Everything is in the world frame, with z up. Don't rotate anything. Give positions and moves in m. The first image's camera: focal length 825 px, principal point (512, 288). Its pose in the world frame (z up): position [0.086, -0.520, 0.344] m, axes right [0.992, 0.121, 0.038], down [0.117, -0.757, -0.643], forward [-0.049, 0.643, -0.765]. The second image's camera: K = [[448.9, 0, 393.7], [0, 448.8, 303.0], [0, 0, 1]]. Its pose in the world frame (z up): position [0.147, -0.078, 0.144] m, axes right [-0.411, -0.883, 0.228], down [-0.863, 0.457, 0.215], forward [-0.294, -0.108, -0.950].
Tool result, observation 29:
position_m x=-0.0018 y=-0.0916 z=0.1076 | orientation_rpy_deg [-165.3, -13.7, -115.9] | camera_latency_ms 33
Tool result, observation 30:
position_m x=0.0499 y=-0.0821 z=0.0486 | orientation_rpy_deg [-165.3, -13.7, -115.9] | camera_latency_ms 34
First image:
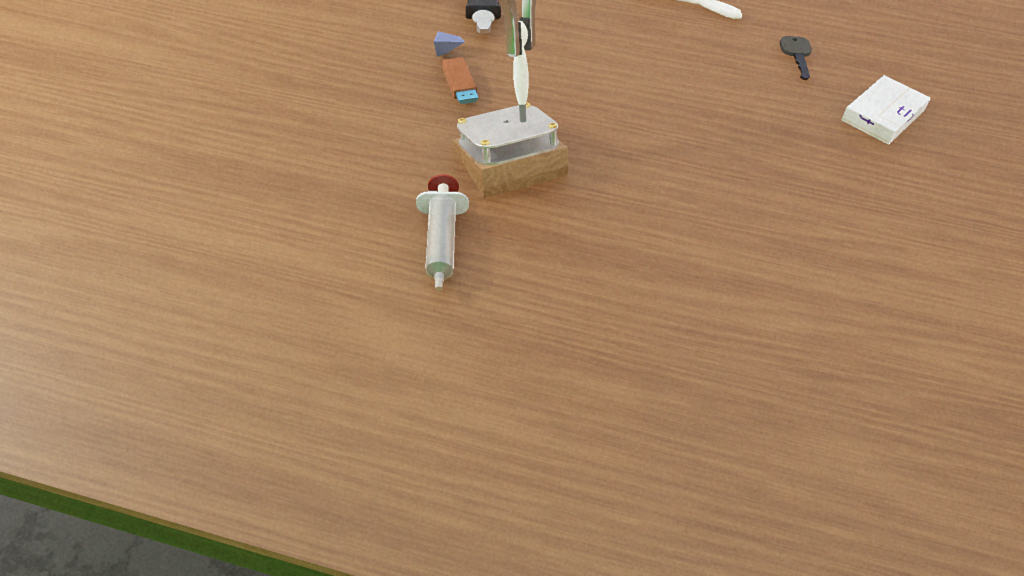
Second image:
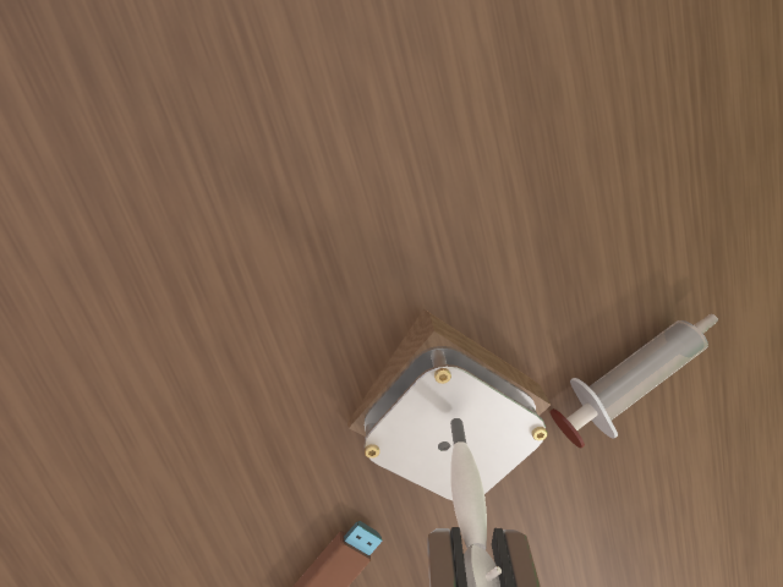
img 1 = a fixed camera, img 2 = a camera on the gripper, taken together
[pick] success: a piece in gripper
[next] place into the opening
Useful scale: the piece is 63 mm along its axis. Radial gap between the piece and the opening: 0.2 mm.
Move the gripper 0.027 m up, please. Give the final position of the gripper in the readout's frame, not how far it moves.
x=0.0499 y=-0.0821 z=0.0756

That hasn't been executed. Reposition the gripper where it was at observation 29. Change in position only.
x=-0.0517 y=-0.0095 z=0.0590
